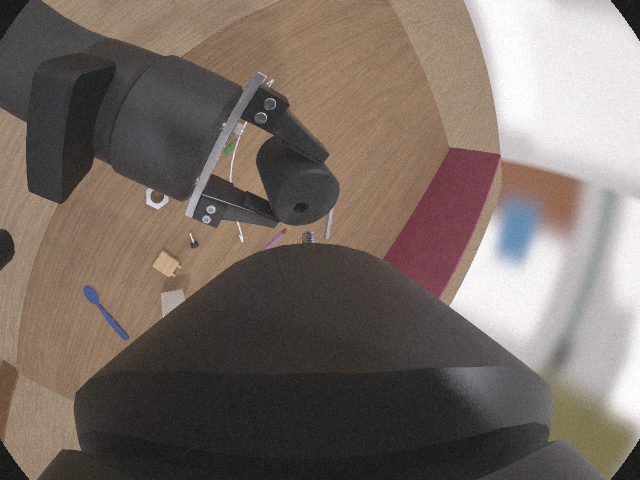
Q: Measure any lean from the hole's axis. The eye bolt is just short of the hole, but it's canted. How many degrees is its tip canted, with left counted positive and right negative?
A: -19.6°
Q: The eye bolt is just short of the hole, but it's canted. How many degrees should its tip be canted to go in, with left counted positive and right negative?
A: +19.6°
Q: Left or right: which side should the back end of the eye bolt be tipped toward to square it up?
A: Right
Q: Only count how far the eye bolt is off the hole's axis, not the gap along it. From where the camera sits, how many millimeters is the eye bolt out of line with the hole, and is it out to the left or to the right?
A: 2.8 mm, to the left
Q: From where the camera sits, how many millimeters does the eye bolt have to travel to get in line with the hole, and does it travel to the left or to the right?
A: 2.8 mm, to the right
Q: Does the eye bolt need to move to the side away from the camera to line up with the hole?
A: No
